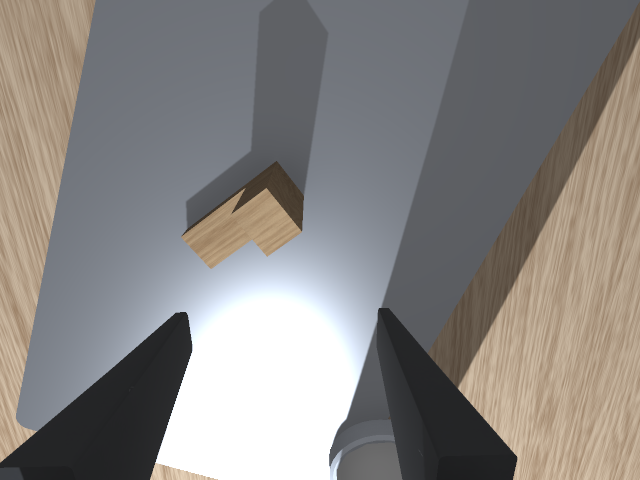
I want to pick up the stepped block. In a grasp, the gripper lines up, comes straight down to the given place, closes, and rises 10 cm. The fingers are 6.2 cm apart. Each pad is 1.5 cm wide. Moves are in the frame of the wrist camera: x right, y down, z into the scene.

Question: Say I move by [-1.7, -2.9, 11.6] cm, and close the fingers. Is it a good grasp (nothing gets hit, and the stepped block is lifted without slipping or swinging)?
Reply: No.

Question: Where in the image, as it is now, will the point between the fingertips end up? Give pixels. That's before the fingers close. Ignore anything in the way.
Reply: [272, 241]
